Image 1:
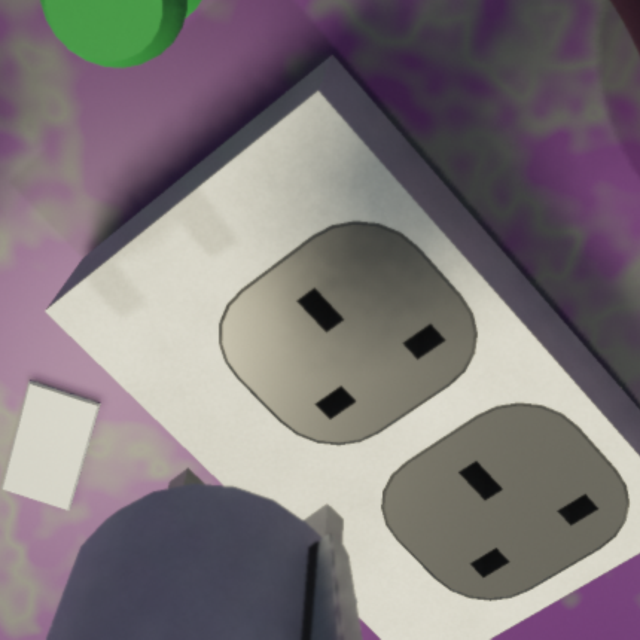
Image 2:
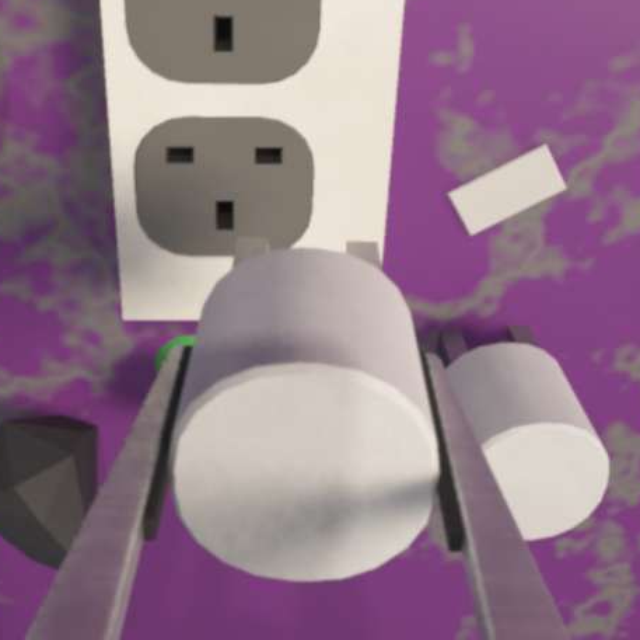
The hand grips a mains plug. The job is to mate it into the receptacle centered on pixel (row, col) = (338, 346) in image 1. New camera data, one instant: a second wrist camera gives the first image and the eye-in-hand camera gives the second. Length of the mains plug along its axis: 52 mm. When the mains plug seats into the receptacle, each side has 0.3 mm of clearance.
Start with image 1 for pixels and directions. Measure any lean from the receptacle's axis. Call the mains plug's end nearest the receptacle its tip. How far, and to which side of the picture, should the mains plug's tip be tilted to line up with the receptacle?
4° to the right
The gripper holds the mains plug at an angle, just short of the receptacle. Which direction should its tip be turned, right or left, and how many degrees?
Right, 4 degrees
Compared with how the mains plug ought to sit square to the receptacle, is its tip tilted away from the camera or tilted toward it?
Away from the camera
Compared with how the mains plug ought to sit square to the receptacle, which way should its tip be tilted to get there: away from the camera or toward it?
Toward it
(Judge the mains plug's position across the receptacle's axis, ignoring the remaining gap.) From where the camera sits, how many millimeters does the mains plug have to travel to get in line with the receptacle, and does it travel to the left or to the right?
12.3 mm, to the right
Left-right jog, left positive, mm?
-12.3 mm
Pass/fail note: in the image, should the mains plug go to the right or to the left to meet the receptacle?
To the right
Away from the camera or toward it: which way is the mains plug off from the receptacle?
away
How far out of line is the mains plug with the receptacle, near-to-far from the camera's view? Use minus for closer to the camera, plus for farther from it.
+13.5 mm
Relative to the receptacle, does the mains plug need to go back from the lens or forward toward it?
Forward toward the lens, 13.5 mm.
